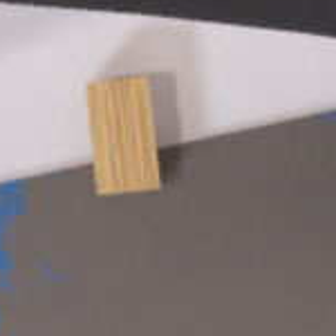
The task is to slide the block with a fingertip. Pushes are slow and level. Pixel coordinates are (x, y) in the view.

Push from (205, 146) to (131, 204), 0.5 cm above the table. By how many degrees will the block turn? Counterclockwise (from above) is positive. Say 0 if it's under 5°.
-34

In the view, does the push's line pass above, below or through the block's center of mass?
Below it

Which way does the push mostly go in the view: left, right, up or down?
left
